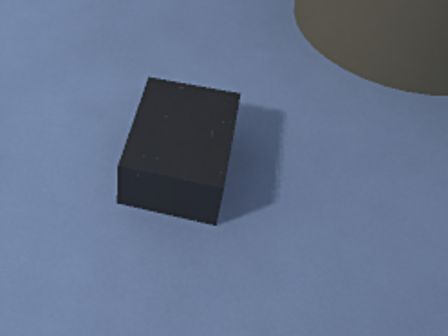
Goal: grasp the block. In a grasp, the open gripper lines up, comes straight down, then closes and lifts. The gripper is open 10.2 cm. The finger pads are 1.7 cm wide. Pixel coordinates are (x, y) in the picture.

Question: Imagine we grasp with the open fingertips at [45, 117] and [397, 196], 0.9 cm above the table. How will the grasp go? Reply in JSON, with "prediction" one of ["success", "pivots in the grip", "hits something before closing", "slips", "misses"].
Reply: {"prediction": "success"}
